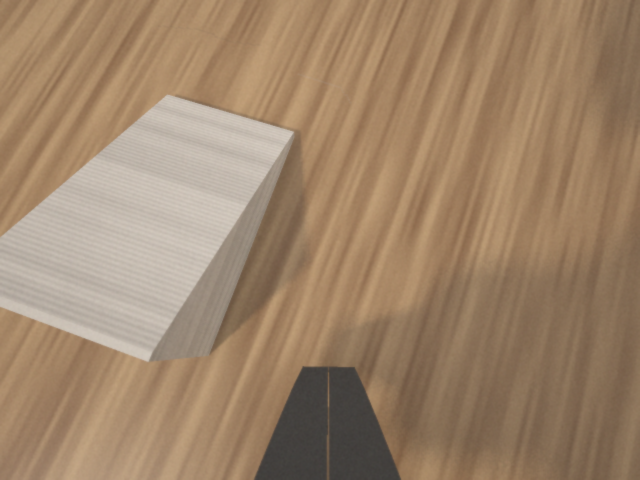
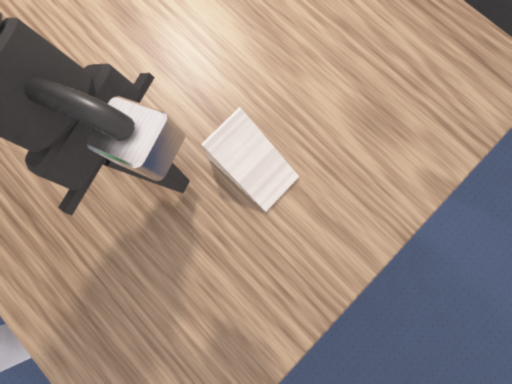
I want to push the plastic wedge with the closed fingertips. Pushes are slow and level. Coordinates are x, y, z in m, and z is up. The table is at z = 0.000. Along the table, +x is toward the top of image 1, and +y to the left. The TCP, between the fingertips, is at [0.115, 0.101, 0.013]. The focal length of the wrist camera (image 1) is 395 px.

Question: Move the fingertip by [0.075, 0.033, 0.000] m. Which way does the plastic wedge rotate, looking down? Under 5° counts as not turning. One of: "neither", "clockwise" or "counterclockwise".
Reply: counterclockwise
